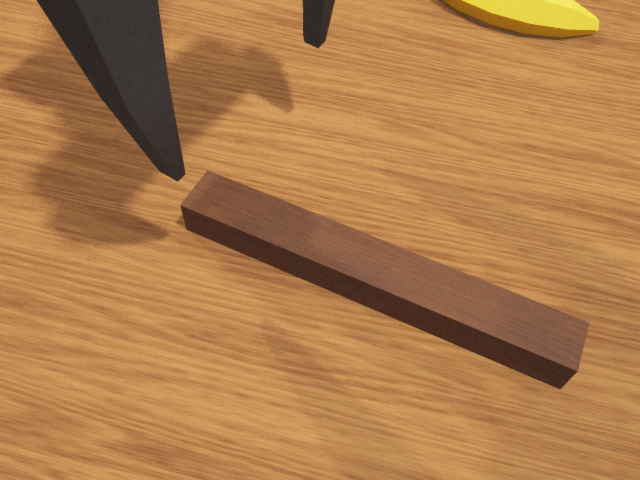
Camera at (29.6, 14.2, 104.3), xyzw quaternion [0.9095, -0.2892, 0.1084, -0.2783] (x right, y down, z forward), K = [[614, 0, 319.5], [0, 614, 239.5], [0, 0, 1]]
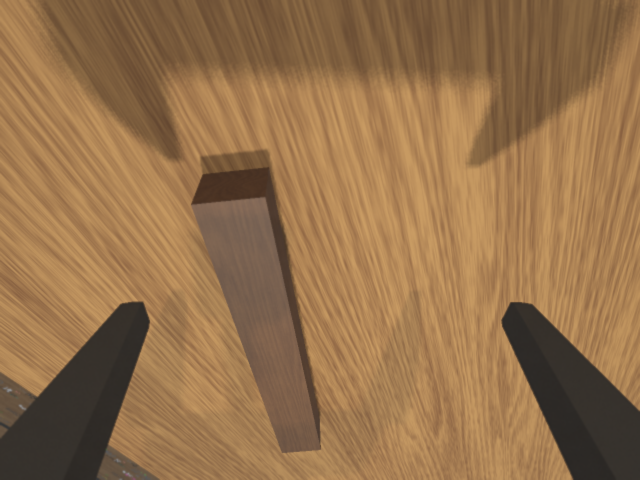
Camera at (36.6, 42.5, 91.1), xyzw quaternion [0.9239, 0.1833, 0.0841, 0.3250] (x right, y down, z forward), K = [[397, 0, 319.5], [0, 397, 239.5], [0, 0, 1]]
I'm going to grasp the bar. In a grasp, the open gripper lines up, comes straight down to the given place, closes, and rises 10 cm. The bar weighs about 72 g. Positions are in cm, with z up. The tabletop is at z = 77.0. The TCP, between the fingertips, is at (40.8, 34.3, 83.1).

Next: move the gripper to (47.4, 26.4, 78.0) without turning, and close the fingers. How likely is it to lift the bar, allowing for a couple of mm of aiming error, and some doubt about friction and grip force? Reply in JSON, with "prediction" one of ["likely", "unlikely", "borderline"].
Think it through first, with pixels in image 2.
Open fingertips: (277, 356) and (470, 354)
Their height above the table: 1.0 cm
Way in: a finger hits the bar at (276, 378).
Answer: {"prediction": "unlikely"}

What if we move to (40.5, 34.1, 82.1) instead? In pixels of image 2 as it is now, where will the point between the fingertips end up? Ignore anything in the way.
(319, 287)

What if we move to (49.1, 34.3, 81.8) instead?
(524, 336)

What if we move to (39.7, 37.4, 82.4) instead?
(337, 206)

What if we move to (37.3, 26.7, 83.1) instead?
(167, 411)

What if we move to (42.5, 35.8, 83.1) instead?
(404, 292)

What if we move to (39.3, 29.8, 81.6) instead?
(243, 343)
